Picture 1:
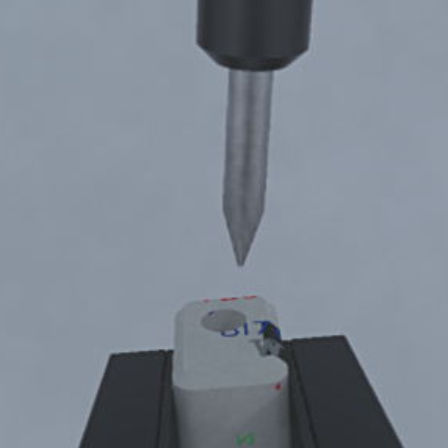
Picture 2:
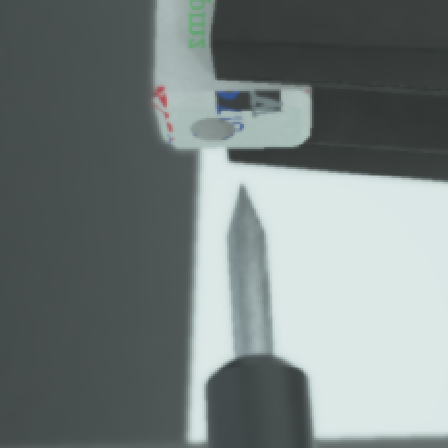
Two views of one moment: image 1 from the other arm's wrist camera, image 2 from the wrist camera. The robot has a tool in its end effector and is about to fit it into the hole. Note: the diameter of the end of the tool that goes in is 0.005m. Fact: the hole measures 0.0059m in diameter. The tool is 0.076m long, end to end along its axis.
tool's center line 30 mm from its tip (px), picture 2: [258, 405]
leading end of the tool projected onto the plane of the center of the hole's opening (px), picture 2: [242, 119]
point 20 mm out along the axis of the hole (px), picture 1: [211, 173]

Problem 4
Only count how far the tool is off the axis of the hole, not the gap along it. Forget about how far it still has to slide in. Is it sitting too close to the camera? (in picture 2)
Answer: Yes
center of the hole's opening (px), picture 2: [212, 129]
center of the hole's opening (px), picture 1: [223, 320]
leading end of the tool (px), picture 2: [242, 184]
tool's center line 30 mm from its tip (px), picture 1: [253, 19]

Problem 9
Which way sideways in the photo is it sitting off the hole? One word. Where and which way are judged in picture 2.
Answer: right

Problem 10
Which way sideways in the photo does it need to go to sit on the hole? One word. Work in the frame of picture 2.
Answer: left
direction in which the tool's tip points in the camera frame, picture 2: [-0.08, -0.91, 0.41]
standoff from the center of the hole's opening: 9.4 mm
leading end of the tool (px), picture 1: [240, 265]
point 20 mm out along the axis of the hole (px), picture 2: [210, 270]

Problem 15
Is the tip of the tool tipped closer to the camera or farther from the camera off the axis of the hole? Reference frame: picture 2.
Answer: farther

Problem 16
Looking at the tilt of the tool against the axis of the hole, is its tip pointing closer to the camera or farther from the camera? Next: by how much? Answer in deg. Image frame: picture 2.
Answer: farther, 7 degrees
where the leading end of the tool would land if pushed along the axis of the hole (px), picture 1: [245, 334]
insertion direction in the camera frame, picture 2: [-0.01, -0.95, 0.31]

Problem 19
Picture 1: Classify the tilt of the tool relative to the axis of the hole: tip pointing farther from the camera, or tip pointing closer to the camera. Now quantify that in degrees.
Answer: farther, 4 degrees

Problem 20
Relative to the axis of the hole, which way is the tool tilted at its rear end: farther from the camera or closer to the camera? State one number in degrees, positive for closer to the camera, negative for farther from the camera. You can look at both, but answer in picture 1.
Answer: +4
